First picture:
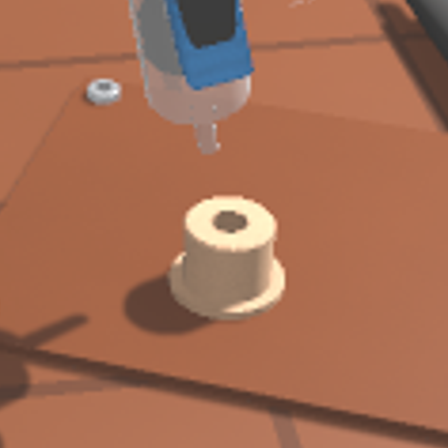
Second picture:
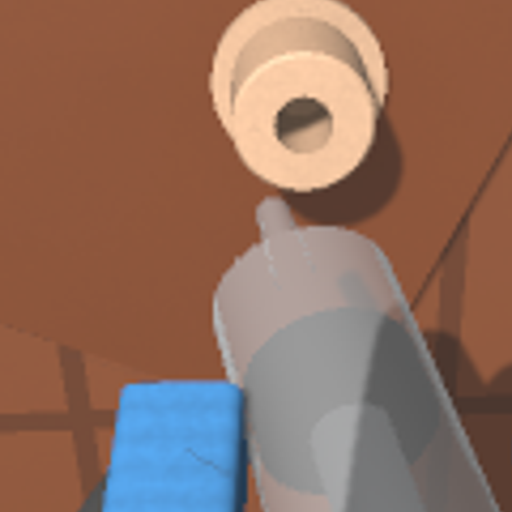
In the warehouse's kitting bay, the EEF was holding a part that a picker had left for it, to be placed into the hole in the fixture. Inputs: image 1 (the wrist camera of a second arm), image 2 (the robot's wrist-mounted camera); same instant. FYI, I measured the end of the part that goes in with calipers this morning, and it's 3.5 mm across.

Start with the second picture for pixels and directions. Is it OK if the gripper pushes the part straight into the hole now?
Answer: Not yet. Swing the part's rear end 10° left and 11° closer to the camera, pivoting on its tip. Move the part 4 mm right and 3 mm closer to the camera. Then slide it straight in.
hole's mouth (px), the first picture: (229, 221)
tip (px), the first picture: (208, 147)
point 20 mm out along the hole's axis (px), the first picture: (234, 111)
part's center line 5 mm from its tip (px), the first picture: (204, 124)
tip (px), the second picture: (272, 211)
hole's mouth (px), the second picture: (303, 125)
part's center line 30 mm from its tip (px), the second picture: (360, 460)
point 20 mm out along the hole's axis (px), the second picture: (314, 223)
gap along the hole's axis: 12 mm
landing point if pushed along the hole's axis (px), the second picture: (269, 156)
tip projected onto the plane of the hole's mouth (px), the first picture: (206, 210)

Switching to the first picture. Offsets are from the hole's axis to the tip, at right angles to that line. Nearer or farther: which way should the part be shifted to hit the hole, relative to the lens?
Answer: Nearer

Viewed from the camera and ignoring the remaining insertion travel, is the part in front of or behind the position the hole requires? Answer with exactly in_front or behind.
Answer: behind
